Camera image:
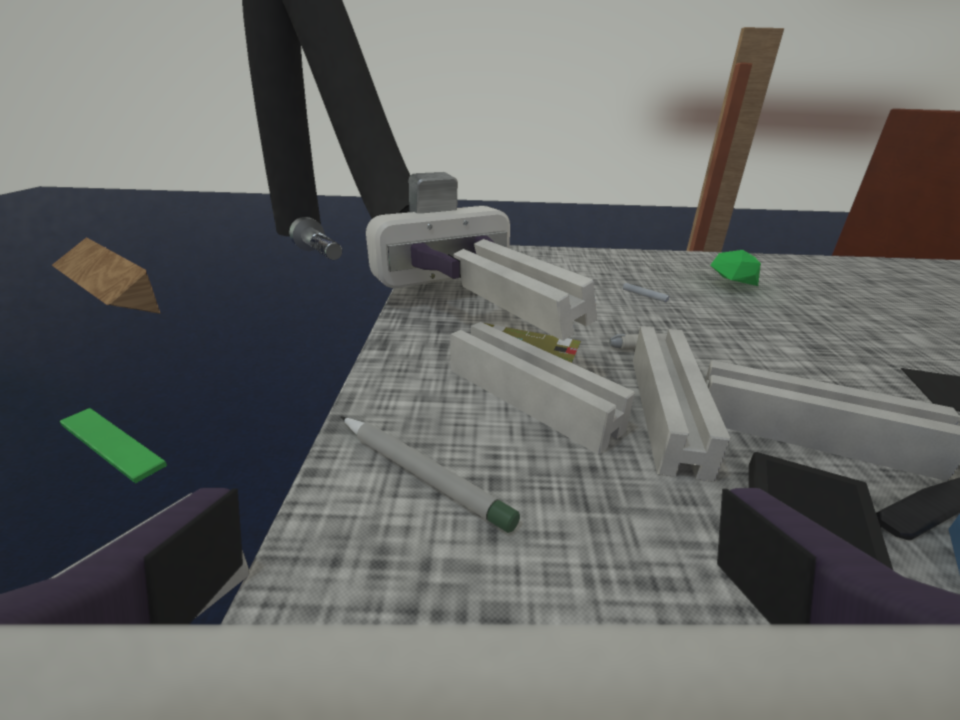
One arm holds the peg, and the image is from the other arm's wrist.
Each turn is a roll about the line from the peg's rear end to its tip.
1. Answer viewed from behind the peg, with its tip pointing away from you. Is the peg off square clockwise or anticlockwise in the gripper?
clockwise
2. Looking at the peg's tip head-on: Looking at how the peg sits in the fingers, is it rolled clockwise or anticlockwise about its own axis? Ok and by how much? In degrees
anticlockwise, 16°
